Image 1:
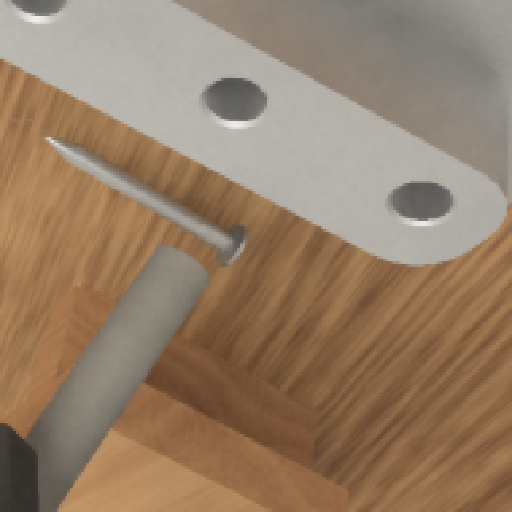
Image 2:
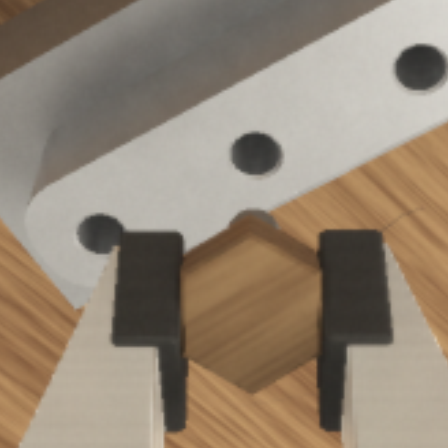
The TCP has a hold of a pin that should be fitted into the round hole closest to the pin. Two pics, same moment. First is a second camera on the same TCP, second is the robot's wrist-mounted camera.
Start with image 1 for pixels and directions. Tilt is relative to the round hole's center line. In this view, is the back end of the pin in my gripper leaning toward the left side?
Yes
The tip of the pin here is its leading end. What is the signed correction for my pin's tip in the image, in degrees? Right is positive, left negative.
-21.0°
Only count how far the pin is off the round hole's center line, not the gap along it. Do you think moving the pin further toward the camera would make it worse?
No
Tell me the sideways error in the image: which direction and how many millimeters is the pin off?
Left, 3 mm
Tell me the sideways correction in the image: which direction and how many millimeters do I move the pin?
Right, 3 mm
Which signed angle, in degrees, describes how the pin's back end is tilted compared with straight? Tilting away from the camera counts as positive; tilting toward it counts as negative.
+15.4°
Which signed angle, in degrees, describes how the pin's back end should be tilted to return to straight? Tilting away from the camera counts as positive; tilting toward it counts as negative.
-15.4°
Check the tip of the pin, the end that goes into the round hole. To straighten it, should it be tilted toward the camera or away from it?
Away from it
